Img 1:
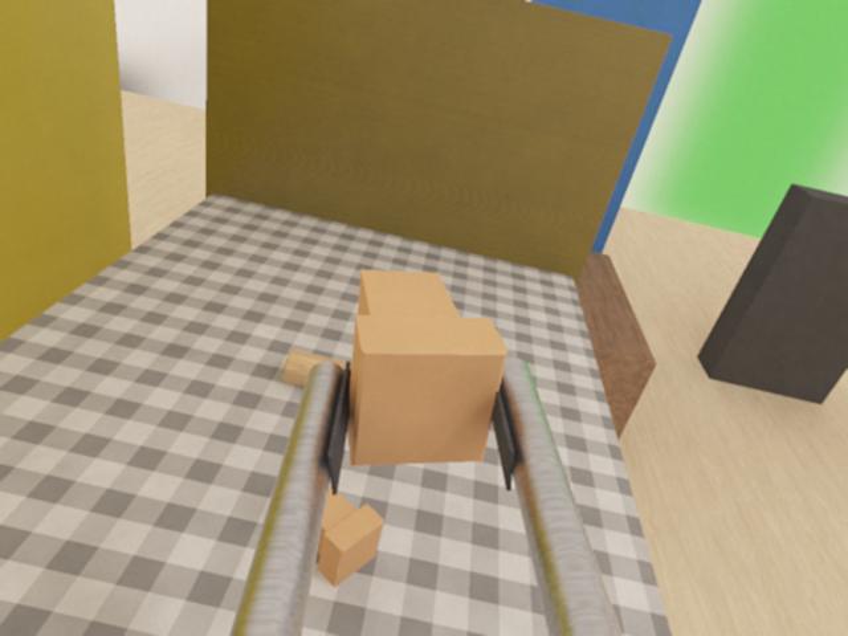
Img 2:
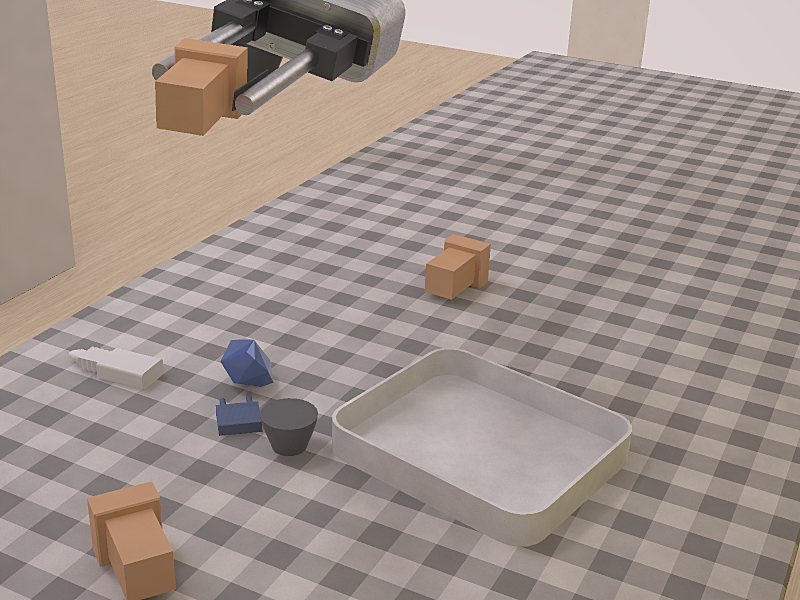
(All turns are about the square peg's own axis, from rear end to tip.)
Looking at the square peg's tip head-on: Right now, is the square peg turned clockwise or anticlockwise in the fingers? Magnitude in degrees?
Anticlockwise, 8°

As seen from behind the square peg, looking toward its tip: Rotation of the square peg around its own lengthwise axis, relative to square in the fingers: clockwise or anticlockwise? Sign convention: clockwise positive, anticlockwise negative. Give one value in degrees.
8

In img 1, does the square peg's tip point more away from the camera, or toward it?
Away

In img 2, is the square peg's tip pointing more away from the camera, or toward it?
Toward

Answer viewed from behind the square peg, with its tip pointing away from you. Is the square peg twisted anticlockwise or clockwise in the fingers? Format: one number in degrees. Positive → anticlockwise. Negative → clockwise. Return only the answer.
-8

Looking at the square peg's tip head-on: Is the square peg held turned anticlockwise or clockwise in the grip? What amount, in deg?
Anticlockwise, 8°
